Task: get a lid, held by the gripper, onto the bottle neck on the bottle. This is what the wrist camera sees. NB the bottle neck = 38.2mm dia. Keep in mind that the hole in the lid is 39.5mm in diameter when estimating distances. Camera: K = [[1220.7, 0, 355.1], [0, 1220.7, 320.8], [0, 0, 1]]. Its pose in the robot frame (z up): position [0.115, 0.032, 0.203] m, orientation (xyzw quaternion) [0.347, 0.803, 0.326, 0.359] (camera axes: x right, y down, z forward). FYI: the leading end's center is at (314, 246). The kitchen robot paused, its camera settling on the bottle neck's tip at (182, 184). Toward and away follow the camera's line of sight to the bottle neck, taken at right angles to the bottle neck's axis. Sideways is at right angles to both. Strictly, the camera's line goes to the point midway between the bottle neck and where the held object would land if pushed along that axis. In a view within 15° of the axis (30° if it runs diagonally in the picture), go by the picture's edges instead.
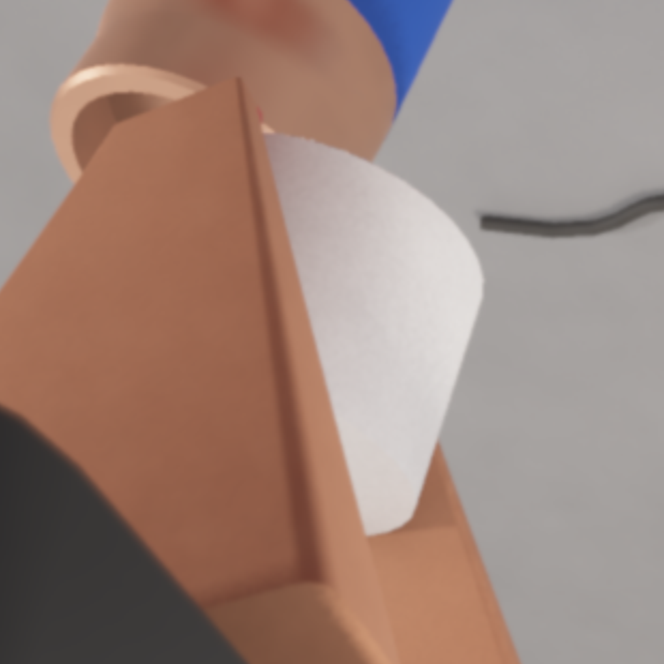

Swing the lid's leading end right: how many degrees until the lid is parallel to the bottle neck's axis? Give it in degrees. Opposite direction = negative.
4
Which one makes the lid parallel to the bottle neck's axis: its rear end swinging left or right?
Left
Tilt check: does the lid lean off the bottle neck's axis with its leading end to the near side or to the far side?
Near side
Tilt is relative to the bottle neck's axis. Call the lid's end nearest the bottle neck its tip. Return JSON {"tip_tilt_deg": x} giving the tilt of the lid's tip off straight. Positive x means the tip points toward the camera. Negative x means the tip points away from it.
{"tip_tilt_deg": 3}
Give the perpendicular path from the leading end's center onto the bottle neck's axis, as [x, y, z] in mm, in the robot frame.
[8.5, -17.0, 0.0]
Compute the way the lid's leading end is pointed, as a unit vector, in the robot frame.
[-0.04, -0.08, -1.00]
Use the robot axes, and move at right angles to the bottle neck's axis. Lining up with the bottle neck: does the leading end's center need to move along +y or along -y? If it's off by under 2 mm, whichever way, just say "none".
-y
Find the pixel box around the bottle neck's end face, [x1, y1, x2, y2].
[52, 74, 314, 278]
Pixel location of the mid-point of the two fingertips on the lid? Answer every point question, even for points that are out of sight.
(287, 281)
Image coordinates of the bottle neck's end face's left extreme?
(53, 113)
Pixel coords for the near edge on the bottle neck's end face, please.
(218, 103)
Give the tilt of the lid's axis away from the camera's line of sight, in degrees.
59°
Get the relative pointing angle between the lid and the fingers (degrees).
26°
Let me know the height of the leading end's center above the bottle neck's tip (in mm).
2 mm
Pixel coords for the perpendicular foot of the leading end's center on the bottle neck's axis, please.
(175, 196)
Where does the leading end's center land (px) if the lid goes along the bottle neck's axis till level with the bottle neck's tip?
(320, 234)
